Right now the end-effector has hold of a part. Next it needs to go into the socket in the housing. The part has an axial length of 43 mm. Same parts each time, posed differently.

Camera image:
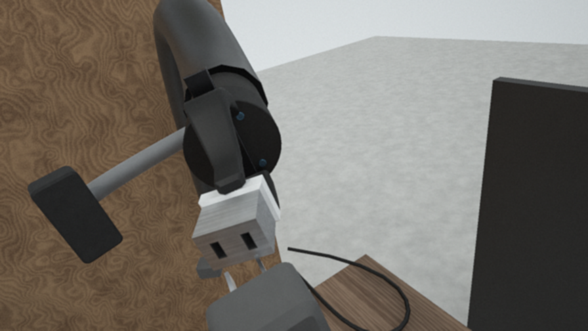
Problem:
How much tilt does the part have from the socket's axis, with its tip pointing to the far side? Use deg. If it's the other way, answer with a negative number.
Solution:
12

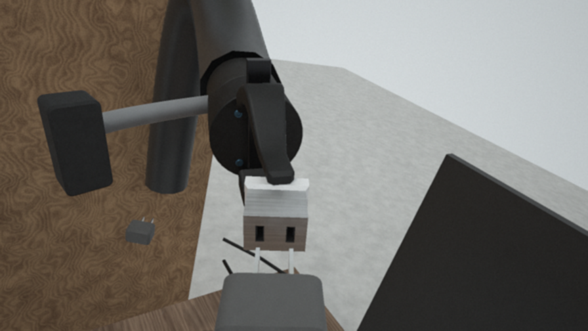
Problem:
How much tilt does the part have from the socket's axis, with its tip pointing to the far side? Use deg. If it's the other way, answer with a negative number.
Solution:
0

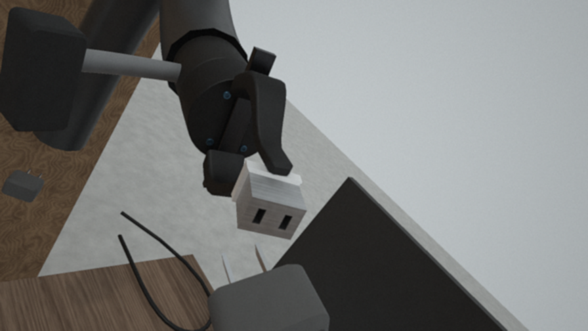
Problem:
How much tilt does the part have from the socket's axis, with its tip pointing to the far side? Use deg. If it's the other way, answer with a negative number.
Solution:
-4

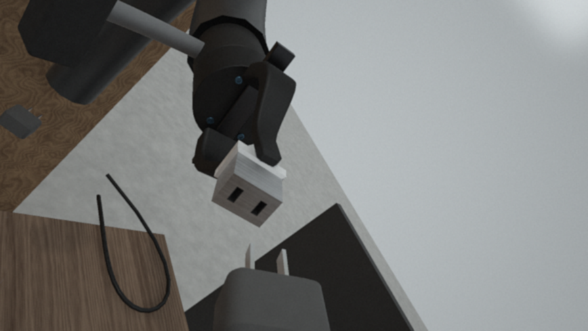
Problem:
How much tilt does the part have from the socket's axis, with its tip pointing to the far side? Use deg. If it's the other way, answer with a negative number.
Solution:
-1

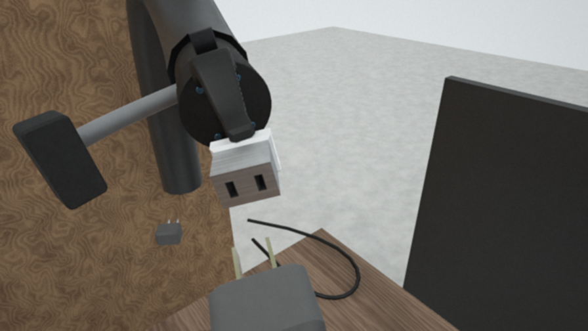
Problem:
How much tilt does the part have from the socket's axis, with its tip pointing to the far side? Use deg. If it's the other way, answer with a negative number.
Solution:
-4

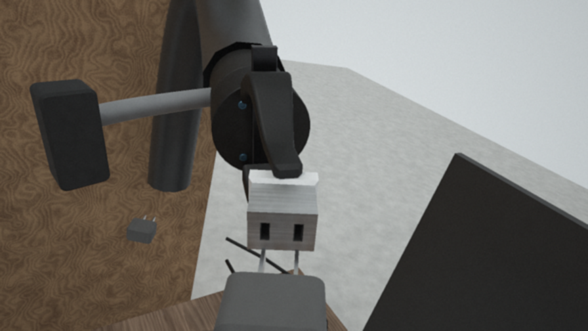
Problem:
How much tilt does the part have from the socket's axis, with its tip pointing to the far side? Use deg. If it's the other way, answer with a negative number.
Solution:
0

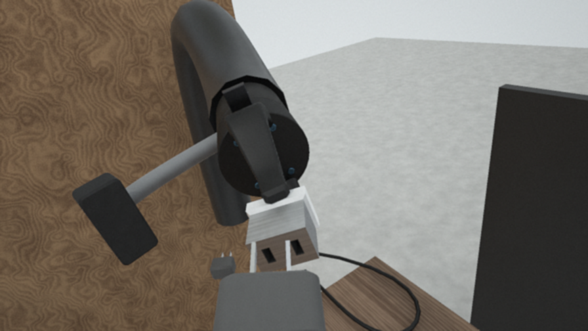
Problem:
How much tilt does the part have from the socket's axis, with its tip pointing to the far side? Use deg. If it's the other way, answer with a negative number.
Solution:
-6

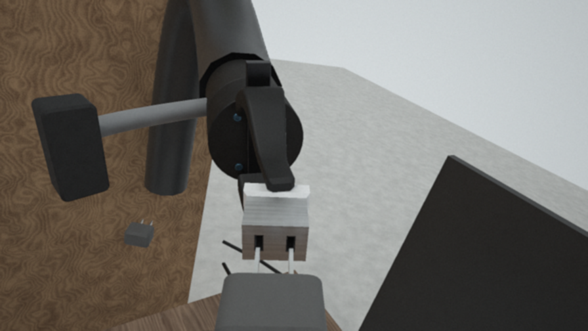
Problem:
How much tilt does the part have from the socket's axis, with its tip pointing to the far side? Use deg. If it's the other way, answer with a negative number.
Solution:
0
